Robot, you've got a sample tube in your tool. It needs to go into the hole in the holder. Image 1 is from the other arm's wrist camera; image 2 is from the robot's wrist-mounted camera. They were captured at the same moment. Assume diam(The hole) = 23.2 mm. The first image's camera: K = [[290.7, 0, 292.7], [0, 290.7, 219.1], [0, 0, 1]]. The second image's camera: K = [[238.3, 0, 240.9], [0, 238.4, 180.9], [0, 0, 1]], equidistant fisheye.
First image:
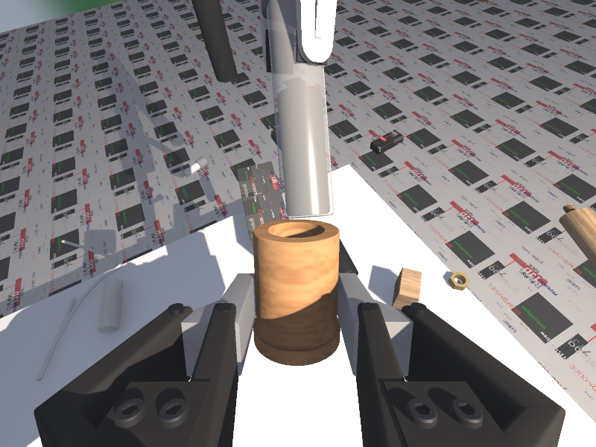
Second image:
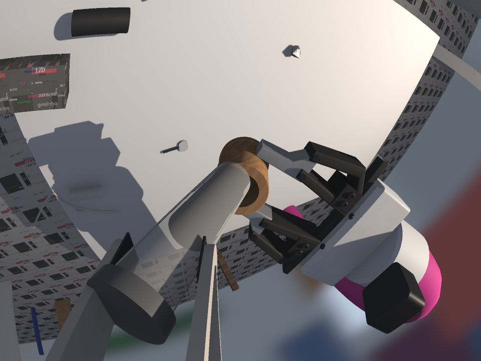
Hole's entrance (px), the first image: [296, 229]
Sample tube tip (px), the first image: [308, 216]
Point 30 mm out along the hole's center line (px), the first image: [295, 153]
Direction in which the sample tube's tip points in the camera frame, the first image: [0.08, 1.00, 0.03]
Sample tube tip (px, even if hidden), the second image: [231, 179]
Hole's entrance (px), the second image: [239, 190]
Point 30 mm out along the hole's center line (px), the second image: [234, 220]
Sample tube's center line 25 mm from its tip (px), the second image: [215, 200]
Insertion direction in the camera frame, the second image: [0.07, -0.45, 0.89]
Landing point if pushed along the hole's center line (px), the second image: [232, 177]
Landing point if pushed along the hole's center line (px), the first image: [308, 224]
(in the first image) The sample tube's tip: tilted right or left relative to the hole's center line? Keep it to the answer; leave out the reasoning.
Right
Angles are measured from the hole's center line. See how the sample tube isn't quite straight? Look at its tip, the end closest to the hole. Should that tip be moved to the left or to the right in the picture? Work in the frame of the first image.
Left
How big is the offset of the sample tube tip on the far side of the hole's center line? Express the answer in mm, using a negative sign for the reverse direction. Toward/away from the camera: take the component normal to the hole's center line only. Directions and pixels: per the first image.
7.9
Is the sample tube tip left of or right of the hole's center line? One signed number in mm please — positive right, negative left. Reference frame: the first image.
5.2
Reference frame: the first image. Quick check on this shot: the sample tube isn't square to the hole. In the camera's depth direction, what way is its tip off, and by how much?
Toward the camera, 12°
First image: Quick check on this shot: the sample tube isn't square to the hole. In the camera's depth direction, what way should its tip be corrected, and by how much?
Away from the camera, 12°
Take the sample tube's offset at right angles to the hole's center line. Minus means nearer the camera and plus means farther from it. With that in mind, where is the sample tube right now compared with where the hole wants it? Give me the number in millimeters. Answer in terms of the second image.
-7.7 mm
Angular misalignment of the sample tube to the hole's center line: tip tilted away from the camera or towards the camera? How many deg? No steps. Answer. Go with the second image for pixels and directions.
0°
